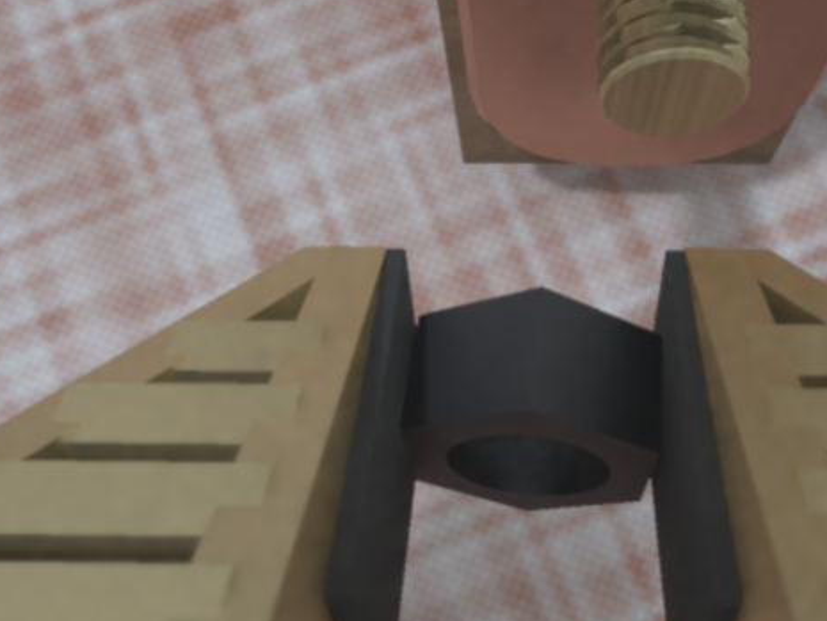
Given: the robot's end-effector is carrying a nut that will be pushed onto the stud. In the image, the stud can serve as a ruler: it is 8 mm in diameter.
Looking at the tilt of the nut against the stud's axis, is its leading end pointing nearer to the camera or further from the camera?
further

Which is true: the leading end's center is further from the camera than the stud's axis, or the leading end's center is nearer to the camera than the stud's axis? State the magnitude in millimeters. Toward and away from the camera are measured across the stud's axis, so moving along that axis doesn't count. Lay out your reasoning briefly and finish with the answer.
Leading end at (539, 354), stud at (673, 100)
Gap along the axis ≈ 12.0 mm
Pushed straight on, it lands at (540, 156)
Its miss has a component of 50.5 px further from the camera
Scale that way ≈ 9.41 px/mm
Offset = 50.5 / 9.41 = 5.4 mm
Final answer: further, 5.4 mm

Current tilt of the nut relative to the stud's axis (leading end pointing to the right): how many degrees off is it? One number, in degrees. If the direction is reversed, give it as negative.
4

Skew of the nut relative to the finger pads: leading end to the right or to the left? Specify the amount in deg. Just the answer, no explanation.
right, 5 degrees
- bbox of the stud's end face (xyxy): [599, 56, 749, 138]
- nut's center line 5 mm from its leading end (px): (531, 436)
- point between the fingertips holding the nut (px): (534, 329)
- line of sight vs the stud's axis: 59 degrees
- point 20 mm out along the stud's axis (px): (683, 485)
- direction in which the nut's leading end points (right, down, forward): [0.10, -0.91, 0.41]
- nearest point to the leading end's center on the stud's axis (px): (678, 323)
